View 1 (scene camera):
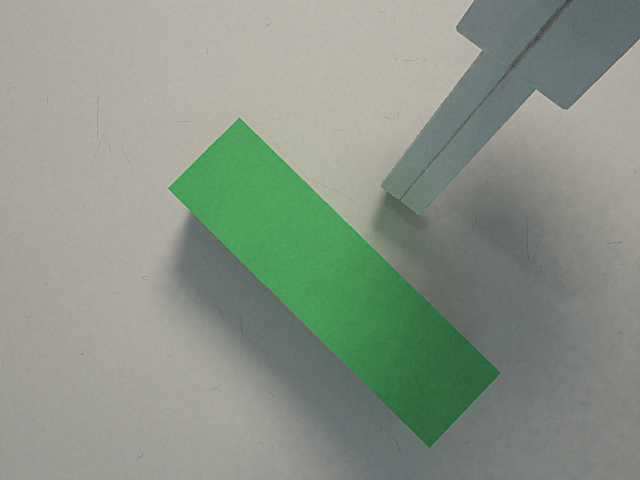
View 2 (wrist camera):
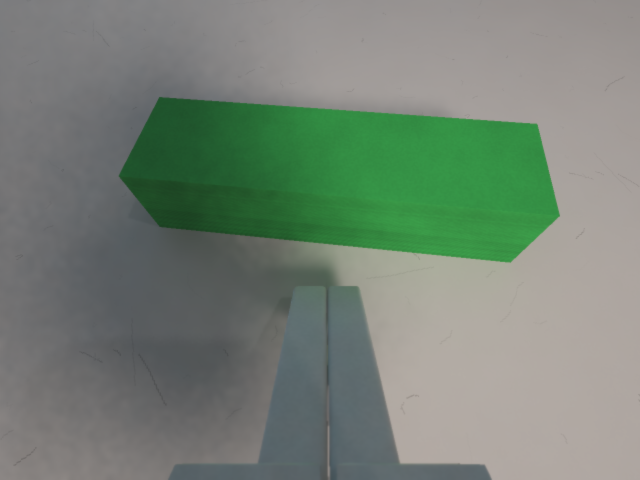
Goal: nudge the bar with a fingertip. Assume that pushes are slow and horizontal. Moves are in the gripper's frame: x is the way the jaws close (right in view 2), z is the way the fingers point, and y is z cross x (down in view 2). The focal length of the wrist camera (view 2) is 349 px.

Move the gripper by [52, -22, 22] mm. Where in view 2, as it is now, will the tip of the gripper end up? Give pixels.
[470, 223]

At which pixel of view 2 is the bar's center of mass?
[333, 179]

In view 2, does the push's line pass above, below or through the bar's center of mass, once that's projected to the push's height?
Below it

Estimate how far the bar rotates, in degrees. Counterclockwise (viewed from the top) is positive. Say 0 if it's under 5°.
10
